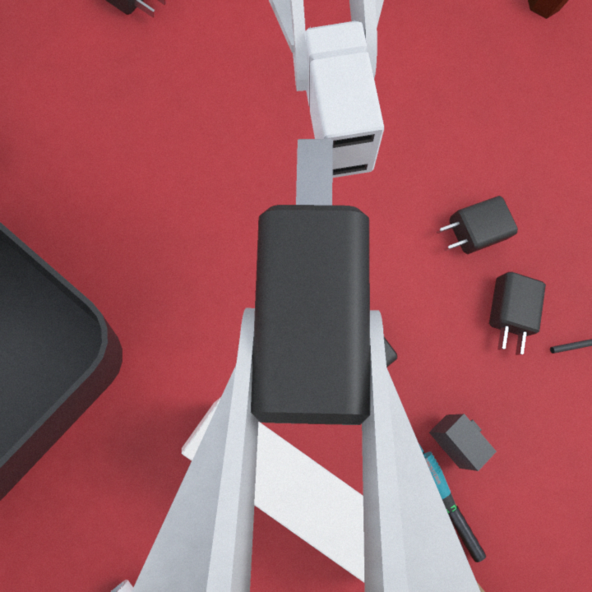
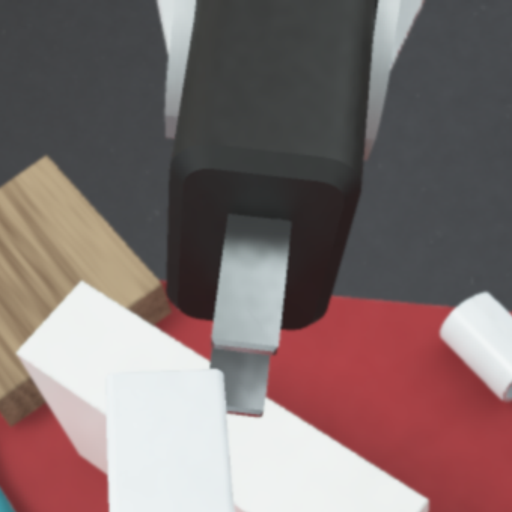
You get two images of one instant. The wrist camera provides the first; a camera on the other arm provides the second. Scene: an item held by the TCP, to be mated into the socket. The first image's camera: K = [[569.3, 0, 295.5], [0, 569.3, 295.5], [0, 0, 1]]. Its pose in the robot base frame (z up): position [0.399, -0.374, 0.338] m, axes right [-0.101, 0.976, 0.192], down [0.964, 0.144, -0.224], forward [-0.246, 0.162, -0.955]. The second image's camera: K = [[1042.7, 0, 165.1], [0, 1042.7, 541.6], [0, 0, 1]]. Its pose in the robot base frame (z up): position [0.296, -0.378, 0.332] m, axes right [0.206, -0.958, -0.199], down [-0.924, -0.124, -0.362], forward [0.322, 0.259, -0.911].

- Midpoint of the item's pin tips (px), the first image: (314, 156)
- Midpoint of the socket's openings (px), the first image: (351, 156)
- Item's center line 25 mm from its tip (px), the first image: (312, 282)
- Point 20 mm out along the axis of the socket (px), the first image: (369, 251)
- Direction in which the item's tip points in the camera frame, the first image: [0.02, -0.97, 0.22]
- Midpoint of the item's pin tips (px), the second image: (238, 383)
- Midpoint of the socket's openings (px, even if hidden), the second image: (162, 416)
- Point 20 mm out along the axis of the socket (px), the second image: (153, 256)
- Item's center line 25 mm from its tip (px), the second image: (262, 182)
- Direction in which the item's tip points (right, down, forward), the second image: [-0.13, 0.93, -0.35]
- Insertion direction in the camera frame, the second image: [0.05, 0.93, -0.36]
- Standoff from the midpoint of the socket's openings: 1.0 mm
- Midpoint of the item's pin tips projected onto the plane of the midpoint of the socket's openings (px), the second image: (239, 391)
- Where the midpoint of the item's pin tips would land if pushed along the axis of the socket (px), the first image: (314, 151)
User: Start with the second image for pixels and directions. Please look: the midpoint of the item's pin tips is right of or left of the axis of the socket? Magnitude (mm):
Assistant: 7.9 mm right
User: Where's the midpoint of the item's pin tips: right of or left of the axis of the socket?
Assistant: Right
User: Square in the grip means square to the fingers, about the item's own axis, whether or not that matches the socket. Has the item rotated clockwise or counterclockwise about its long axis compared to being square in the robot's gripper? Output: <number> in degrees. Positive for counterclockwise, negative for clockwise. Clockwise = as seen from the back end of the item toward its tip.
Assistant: 0
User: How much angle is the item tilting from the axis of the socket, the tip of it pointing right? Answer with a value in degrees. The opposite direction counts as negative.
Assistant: -10
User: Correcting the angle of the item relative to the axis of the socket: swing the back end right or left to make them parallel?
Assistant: Left
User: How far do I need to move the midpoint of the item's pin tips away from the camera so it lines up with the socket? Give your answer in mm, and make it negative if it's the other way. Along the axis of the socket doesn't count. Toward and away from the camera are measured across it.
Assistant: +4.0
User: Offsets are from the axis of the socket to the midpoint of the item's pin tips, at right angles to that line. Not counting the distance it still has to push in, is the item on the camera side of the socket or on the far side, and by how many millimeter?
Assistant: On the camera side, 4.0 mm.
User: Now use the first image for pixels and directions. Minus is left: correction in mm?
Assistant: 6.9 mm
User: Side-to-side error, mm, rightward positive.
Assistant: -6.9 mm
